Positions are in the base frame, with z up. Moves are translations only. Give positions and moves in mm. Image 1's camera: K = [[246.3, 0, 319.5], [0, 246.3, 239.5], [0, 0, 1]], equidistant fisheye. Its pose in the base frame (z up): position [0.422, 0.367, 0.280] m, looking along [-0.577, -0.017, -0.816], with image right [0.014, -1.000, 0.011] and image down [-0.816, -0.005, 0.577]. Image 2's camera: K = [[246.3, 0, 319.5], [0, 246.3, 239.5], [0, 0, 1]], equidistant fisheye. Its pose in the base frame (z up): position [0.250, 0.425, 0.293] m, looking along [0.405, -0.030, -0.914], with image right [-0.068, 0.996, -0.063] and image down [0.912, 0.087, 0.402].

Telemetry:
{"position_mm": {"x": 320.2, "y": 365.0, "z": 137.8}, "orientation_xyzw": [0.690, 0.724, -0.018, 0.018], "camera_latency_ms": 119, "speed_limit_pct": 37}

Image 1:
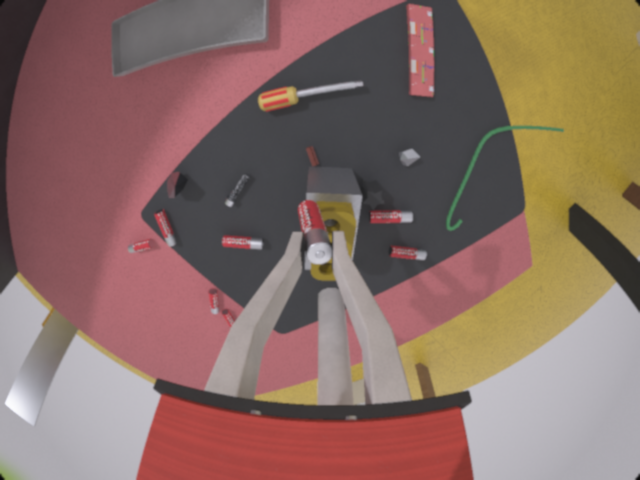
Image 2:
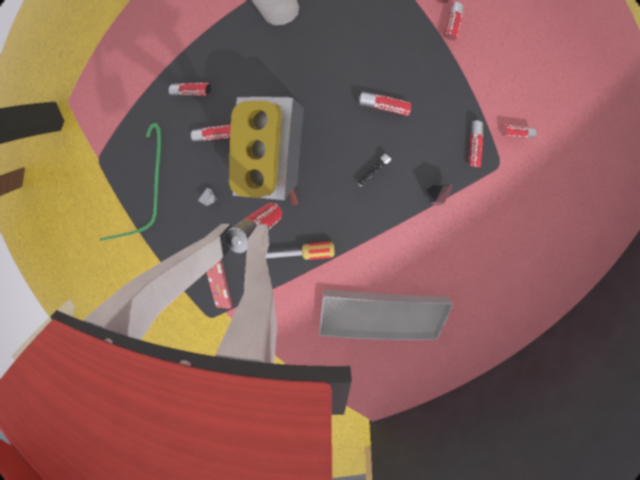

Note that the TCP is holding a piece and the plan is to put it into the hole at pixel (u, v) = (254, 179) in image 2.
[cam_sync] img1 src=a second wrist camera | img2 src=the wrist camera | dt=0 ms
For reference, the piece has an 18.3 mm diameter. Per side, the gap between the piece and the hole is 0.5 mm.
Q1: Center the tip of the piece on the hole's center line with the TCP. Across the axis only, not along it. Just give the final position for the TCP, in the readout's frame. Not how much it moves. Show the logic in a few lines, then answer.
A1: Now at {"x": 320.2, "y": 365.0, "z": 137.8}
Move by {"x": -27.2, "y": -21.5, "z": 0.0}
x: 320.2 - 27.2 = 293.0
y: 365.0 - 21.5 = 343.5
z: 137.8 + 0.0 = 137.8
So: {"x": 293.0, "y": 343.5, "z": 137.8}
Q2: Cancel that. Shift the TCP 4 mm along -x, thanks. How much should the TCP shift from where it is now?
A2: {"x": -4.0, "y": 0.0, "z": 0.0}
